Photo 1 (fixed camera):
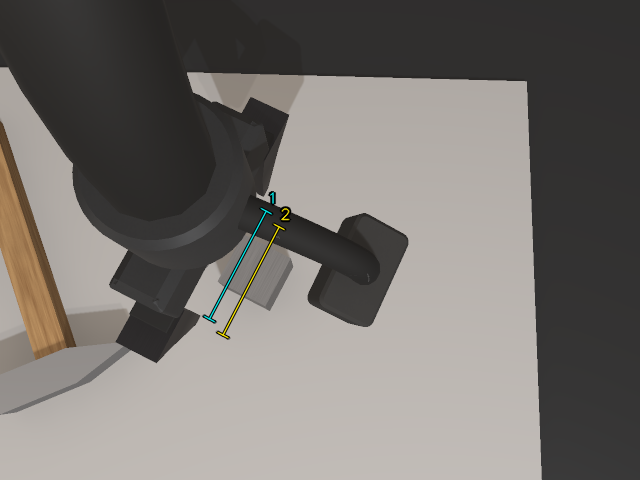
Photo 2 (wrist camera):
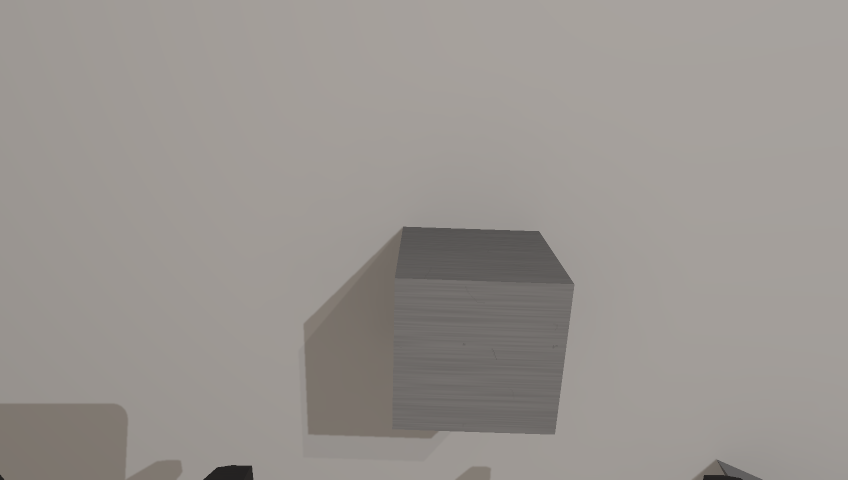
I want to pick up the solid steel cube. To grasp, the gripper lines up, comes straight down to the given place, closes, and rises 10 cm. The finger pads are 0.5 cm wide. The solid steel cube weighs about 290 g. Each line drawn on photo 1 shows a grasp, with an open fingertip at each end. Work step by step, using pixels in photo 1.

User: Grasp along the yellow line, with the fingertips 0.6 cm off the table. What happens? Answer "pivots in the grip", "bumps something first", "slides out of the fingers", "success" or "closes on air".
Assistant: Open fingertips: [223, 335] and [279, 226]
Way in: clear.
The fingers overlap it by 2.7 cm from their tips.
Width at the pads: 3.3 cm
Once gripped, the pads press on it head-on.
Weight: about 290 g
Center of mass: [257, 273], 0.3 cm horizontally from the middle of where it's gripped
The pads can hold that.
Answer: success
